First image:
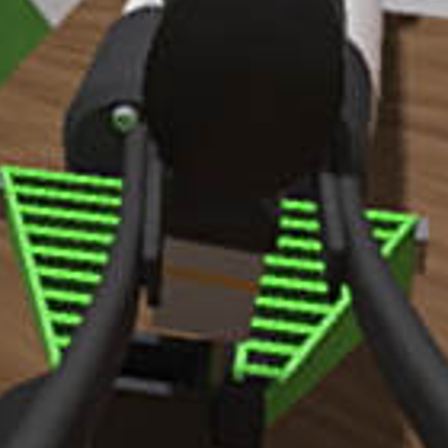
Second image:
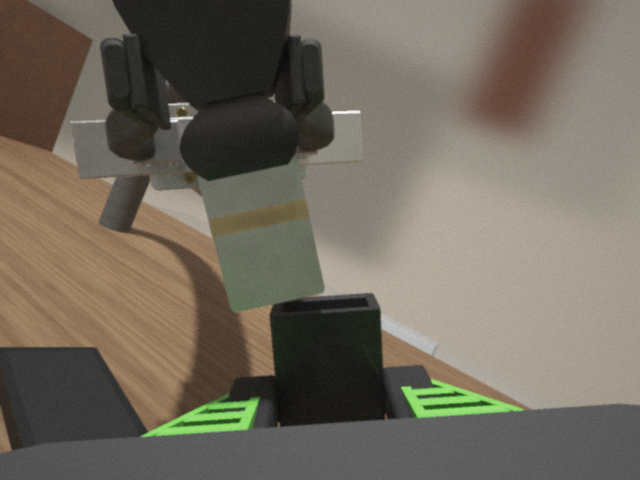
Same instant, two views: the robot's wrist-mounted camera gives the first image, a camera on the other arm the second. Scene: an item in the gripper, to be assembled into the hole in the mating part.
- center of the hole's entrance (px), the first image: [148, 360]
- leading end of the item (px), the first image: [201, 319]
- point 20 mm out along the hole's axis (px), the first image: [142, 275]
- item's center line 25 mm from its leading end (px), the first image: [220, 214]
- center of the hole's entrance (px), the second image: [324, 303]
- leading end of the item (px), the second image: [279, 298]
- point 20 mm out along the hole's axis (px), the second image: [316, 196]
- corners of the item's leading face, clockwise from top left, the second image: [239, 302], [321, 284], [323, 293], [234, 312]
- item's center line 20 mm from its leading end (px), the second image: [252, 182]
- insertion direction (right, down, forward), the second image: [0.07, 0.99, 0.15]
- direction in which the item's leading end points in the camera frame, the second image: [0.21, 0.97, 0.15]
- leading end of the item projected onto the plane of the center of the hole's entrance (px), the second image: [281, 317]
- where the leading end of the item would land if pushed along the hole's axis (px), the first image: [202, 333]
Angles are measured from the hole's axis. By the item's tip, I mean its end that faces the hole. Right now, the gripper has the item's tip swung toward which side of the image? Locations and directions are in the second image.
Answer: Right
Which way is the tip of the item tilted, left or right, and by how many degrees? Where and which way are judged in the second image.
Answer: Right, 8.0 degrees
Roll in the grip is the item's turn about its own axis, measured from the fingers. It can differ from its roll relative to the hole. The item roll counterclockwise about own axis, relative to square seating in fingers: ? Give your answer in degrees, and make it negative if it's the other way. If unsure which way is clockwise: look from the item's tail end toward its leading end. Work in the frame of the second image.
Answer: -8.9
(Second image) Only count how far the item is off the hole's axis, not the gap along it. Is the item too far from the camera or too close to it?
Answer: Too close to the camera, by 5 mm.
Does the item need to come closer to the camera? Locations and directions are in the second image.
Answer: No.
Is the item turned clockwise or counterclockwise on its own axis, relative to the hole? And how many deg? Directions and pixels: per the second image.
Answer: 2.8° counterclockwise
